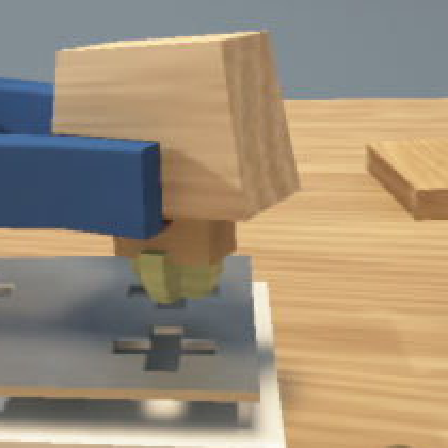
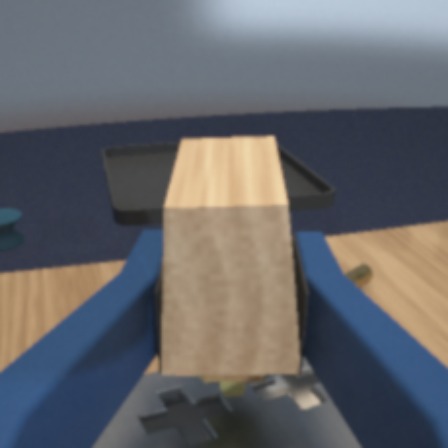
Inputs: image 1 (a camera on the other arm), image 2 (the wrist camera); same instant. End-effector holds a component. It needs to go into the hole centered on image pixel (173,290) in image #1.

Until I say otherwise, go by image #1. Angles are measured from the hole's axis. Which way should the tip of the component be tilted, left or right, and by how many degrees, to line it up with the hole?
Left, 2.1 degrees

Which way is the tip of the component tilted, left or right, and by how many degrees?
Right, 2.1 degrees

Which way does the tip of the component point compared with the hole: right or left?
Right

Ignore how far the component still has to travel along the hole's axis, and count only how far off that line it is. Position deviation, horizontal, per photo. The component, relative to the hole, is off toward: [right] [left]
Right

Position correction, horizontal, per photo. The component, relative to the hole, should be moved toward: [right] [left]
Left

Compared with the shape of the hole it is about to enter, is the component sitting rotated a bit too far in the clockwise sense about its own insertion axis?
Yes

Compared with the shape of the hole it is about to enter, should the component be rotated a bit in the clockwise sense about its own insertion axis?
No

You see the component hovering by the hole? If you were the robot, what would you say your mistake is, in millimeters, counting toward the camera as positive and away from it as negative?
+17 mm

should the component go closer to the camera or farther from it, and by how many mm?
farther from the camera, 17 mm

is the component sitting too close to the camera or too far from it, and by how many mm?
too close to the camera, 17 mm

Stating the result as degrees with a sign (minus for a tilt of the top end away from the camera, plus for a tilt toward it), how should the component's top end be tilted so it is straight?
+3.8°
